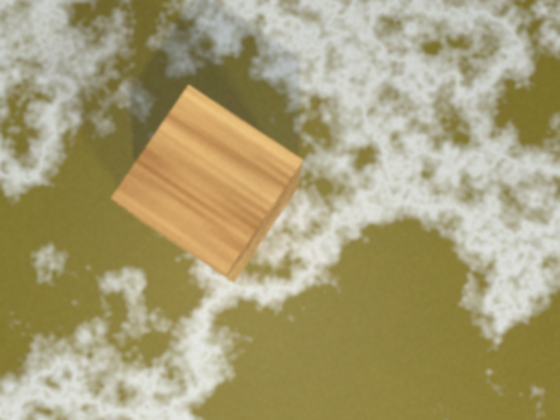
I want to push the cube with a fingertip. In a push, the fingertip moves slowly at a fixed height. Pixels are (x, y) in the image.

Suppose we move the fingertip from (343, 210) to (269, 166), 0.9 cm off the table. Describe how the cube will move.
It slides, and turns counterclockwise by about 20° (seen from above).
